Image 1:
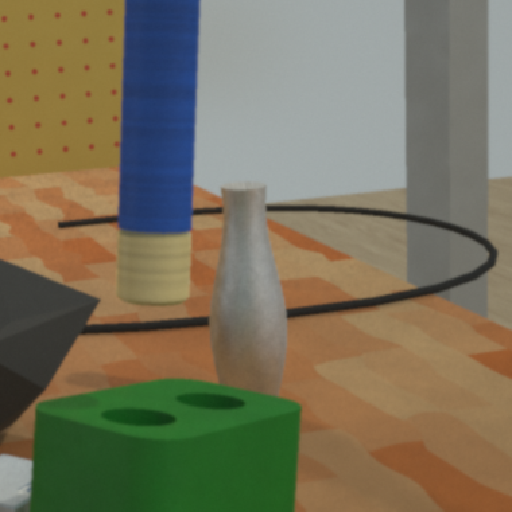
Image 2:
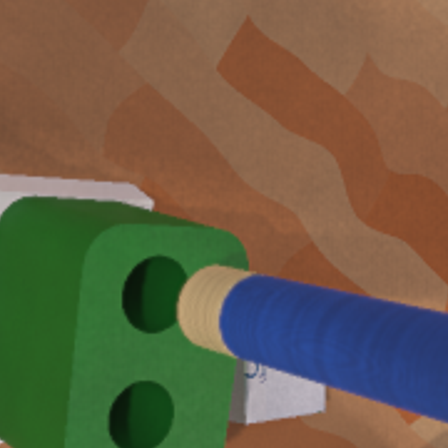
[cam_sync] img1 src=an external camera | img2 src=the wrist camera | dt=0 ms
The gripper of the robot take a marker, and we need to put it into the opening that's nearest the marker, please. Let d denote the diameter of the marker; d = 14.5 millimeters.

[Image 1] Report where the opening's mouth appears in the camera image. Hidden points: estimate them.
(138, 416)

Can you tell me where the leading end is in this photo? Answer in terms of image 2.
(210, 306)

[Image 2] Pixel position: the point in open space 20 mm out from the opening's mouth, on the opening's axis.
(211, 315)

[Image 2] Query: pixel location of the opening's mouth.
(156, 294)

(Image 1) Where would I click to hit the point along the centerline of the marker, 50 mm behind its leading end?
(161, 45)

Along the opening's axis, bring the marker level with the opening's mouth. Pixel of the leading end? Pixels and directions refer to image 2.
(141, 281)

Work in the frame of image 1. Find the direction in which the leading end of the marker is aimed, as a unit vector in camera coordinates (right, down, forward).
[-0.03, 0.99, 0.10]

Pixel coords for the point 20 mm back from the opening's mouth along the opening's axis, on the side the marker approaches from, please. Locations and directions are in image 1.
(144, 318)

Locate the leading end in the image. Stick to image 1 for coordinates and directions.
(152, 300)

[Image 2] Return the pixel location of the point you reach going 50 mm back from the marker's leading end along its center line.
(395, 354)

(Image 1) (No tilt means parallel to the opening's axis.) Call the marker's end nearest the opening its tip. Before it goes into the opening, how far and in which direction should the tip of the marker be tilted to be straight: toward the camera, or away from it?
3° toward the camera

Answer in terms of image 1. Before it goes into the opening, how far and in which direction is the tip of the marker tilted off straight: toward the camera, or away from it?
3° away from the camera

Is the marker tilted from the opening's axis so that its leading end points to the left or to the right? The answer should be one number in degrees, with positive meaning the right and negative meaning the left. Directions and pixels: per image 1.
1

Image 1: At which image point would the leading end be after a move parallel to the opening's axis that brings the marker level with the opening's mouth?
(144, 422)

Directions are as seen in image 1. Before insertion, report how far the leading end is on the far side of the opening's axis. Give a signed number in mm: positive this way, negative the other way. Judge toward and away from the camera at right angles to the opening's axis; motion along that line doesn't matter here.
-4.3

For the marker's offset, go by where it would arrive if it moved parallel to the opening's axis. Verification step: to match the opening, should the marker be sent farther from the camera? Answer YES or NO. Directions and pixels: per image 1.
YES

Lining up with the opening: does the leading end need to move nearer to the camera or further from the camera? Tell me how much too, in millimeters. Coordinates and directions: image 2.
Further, 4.2 mm

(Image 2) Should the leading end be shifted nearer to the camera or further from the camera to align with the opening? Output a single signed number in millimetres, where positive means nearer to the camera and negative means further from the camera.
-4.2
